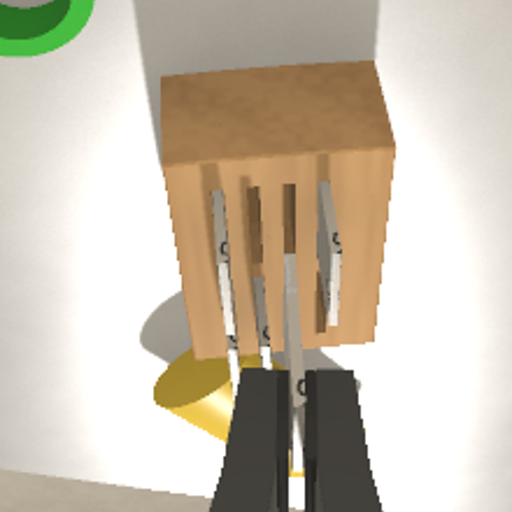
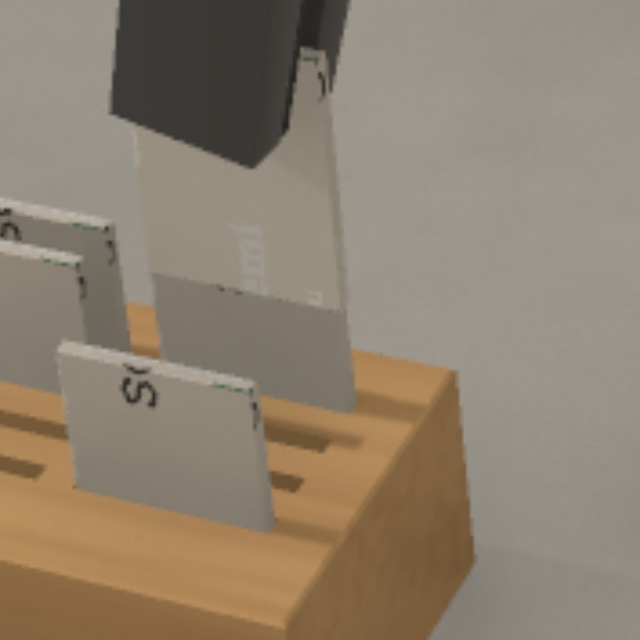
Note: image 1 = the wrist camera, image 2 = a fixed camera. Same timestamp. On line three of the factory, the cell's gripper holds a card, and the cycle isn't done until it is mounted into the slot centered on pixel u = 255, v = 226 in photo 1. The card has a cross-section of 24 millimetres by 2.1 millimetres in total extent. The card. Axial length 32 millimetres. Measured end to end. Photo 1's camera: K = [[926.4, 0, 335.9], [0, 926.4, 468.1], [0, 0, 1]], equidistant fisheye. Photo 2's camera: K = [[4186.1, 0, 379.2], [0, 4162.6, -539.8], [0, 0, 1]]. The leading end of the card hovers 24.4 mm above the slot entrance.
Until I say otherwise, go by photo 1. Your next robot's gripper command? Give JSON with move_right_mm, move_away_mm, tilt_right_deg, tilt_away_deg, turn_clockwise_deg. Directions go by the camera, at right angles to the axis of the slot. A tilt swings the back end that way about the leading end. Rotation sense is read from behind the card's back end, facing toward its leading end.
{"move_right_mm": -5.1, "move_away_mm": 7.0, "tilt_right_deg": 3, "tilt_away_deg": -1, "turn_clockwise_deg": -1}
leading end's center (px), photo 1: [288, 293]
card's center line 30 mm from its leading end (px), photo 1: [297, 430]
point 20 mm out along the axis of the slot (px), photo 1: [263, 300]
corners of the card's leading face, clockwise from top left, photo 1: [283, 253], [295, 253], [293, 329], [282, 329]
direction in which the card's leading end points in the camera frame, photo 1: [-0.08, -0.89, 0.44]
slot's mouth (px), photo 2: [231, 424]
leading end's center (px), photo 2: [248, 287]
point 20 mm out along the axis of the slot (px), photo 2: [213, 282]
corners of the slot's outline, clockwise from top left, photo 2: [142, 397], [333, 439], [323, 453], [131, 410]
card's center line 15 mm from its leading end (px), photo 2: [235, 171]
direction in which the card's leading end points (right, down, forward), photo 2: [0.08, 0.92, 0.38]
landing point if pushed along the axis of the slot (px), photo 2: [270, 463]
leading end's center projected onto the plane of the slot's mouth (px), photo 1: [277, 201]
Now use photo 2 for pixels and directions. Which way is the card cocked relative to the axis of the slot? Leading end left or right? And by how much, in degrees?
left, 0.8 degrees
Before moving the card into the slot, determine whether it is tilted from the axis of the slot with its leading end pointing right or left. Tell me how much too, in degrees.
left, 0.8 degrees
